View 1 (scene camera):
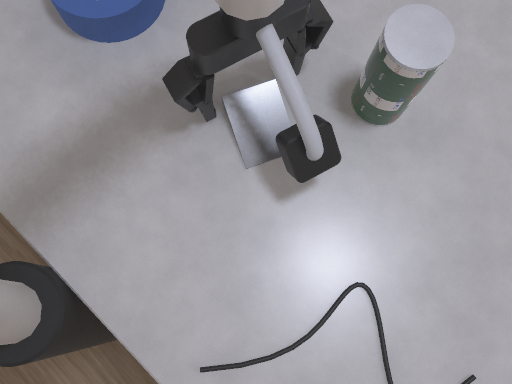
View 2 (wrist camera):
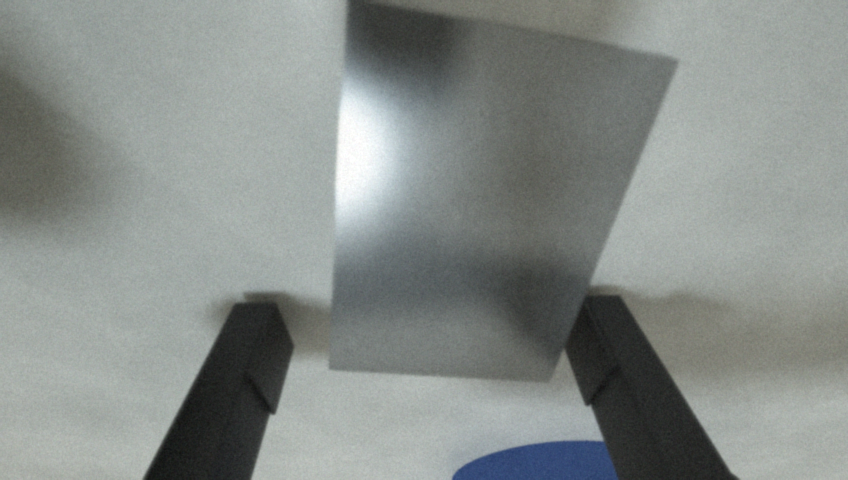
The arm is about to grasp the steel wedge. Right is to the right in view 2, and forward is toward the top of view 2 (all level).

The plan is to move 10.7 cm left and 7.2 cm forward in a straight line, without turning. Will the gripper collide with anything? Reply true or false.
true
